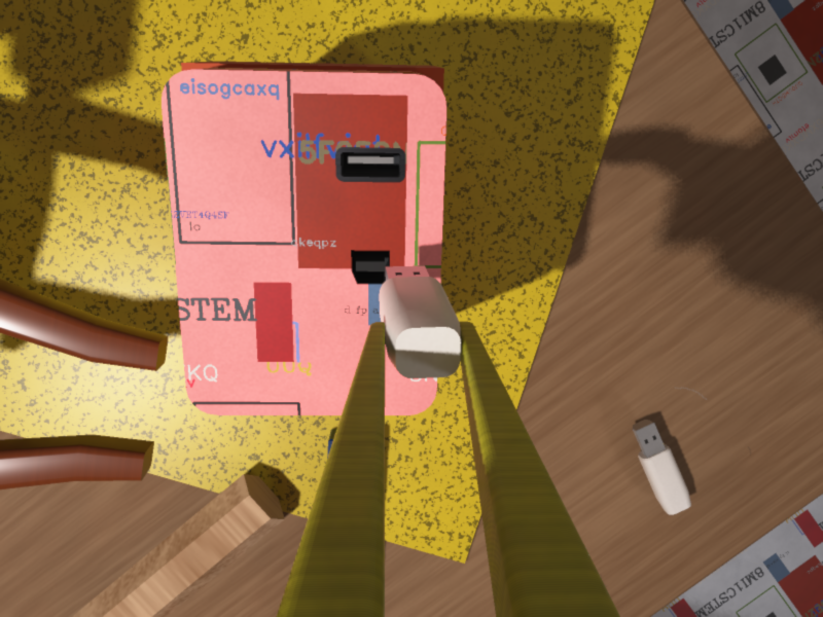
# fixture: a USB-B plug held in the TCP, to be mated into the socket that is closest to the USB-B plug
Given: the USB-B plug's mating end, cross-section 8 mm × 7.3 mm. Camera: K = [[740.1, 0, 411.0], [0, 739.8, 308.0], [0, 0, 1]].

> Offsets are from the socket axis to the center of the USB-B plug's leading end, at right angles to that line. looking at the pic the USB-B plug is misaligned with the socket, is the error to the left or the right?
to the right
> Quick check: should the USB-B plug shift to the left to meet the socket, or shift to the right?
It should shift to the left.
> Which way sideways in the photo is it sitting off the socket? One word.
right
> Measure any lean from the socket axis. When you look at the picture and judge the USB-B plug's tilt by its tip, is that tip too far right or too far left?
The tip is too far left.
